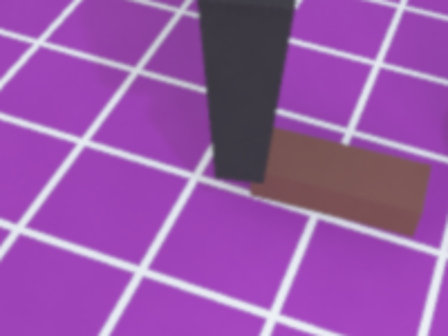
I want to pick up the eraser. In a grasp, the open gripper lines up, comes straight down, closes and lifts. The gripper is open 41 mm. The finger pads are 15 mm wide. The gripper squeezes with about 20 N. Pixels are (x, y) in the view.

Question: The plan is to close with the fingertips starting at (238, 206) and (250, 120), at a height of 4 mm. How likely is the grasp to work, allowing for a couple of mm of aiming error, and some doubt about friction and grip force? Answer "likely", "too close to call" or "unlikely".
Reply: too close to call
